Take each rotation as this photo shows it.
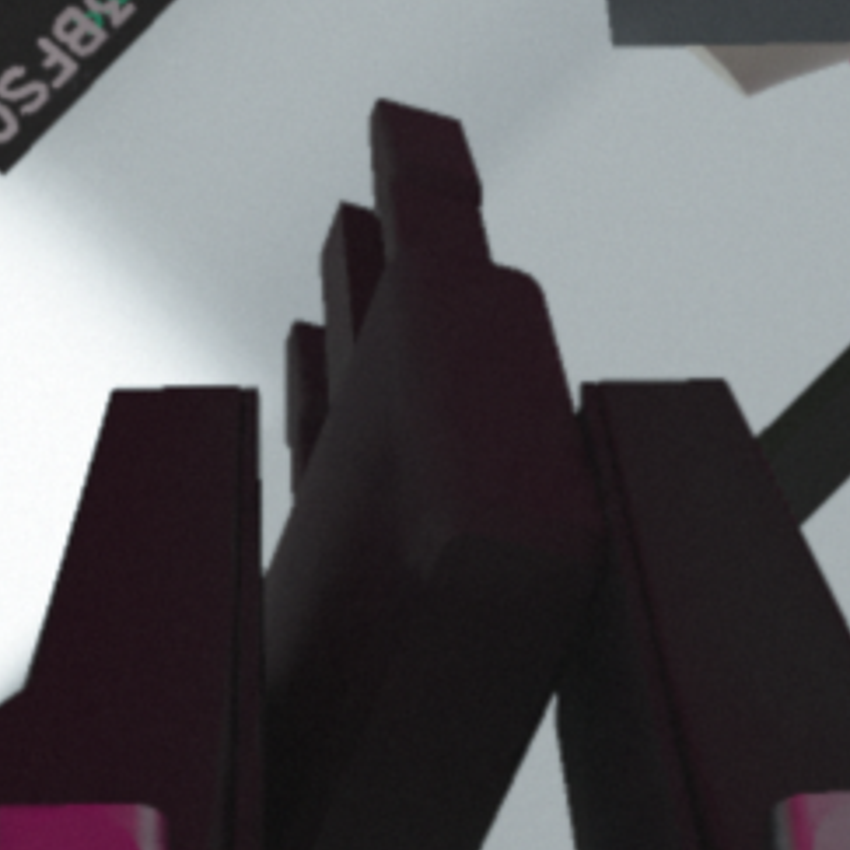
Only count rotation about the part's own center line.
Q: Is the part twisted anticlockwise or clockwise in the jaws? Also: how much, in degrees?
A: Clockwise, 18.3°
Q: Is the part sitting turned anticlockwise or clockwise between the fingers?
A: Clockwise
